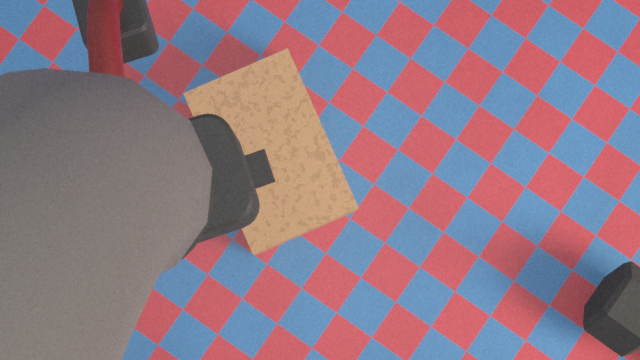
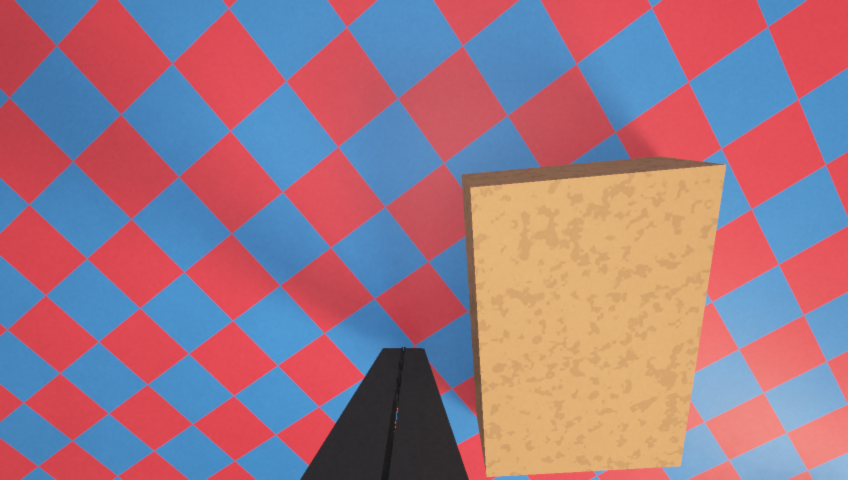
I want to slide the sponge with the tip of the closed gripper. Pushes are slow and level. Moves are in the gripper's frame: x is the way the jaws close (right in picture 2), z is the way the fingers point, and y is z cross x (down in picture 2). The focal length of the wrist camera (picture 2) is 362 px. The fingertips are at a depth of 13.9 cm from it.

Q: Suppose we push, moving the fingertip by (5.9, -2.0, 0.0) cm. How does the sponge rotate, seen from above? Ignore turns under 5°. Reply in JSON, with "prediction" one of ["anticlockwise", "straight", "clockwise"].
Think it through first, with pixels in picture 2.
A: The push goes from (404, 352) to (563, 306).
In picture 2, it goes mostly right.
The center of mass is at (571, 320). Projected to the push's height, it's at (561, 307).
The push's line passes through the center of mass.
Pushing right, through the center of mass, slides it with almost no turn.
Answer: {"prediction": "straight"}
